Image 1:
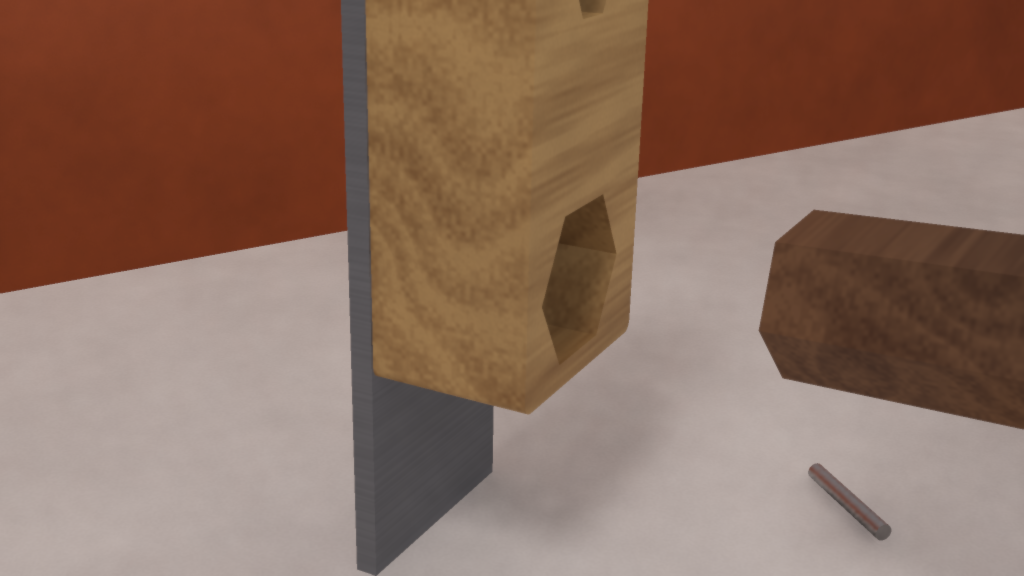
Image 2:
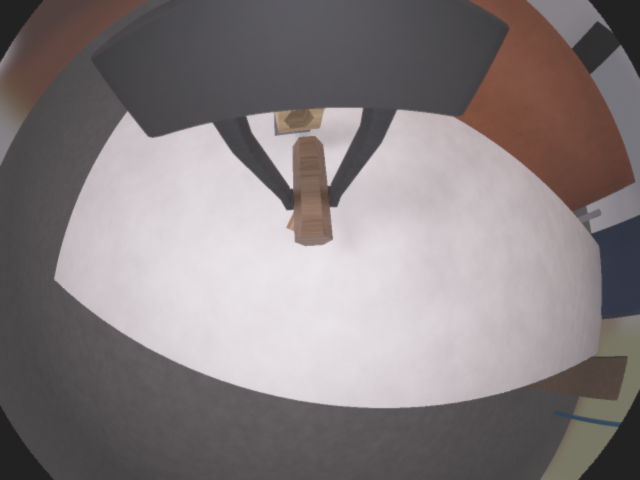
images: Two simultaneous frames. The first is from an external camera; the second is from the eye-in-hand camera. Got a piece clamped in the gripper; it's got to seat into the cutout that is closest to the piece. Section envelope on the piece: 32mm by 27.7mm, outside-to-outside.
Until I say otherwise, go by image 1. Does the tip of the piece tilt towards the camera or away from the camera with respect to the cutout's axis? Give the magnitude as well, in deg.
11 degrees away
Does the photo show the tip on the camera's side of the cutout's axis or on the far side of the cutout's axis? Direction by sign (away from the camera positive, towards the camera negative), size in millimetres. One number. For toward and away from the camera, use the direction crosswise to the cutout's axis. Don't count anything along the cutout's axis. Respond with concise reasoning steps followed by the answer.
Image 1: tip at (798, 293), cutout at (581, 279)
Image 2: tip at (307, 145), cutout at (299, 119)
Let g be the gap along the axis, d the offset away from image 1's camera, and s the offset downward in image 1
s ≈ -5.1 mm
In image 1 it looks 40.0 mm out along the axis: 0.93 g + 0.38 d = 40.0
In image 2 it looks 1.5 mm across the axis (right is positive): 0.81 d - 0.58 s = 1.5
Solving: g = 43.7 mm, d = -1.8 mm
Answer: -1.8
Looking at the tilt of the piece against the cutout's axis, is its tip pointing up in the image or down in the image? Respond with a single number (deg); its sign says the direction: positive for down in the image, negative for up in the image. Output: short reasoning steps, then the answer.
Tip at (798, 293)
30 mm back along its center line: (960, 320)
If it were straight, that would be at (966, 325)
The difference has a component of 3.1 px up in the image
At about 5.77 px/mm, that's 3.1 / 5.77 = 0.5 mm
Its back end leans asin(0.5 / 30) = 1° that way, so its tip points down in the image
Answer: +1
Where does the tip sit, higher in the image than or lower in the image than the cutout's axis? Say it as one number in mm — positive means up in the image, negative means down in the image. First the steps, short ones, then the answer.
Tip at (798, 293), cutout at (581, 279)
Gap along the axis ≈ 44.0 mm
Pushed straight in, it lands at (583, 253)
Its miss has a component of 25.1 px up in the image
Scale that way ≈ 4.93 px/mm
Offset = 25.1 / 4.93 = 5.1 mm
Answer: +5.1
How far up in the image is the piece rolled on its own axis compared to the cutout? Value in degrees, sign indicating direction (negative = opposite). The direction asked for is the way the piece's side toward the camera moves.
-8
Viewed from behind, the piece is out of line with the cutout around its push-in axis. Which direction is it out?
Counterclockwise
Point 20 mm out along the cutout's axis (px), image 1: (674, 297)
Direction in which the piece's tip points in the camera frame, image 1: [-0.79, -0.15, 0.60]
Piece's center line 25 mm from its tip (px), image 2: (309, 164)
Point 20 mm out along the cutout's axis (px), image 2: (302, 131)
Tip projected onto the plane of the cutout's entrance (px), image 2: (299, 116)
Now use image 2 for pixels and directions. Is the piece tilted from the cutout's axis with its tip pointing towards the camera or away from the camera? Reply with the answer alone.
Away
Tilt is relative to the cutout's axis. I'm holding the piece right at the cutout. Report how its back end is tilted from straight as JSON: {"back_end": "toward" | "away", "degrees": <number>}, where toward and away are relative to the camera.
{"back_end": "toward", "degrees": 7}
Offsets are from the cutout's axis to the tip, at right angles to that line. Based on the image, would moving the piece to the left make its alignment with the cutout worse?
No
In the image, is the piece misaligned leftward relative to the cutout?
No
